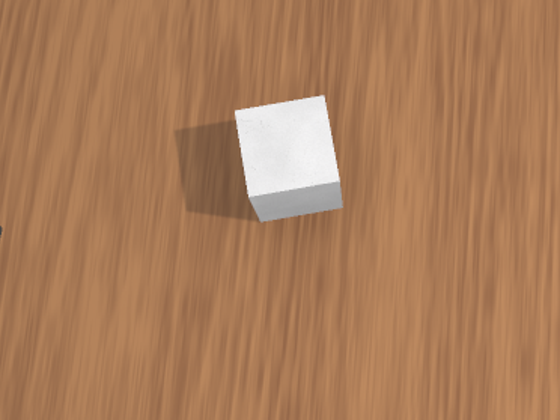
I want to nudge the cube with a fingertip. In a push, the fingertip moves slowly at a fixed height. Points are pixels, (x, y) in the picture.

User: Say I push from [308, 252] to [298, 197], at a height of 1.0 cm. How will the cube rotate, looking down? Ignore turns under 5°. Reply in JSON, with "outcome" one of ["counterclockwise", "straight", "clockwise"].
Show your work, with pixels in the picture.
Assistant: In the picture, it goes mostly up.
The center of mass is at [291, 161]. Projected to the push's height, it's at [293, 168].
The push's line passes through the center of mass.
Pushing up, through the center of mass, slides it with almost no turn.
Answer: {"outcome": "straight"}
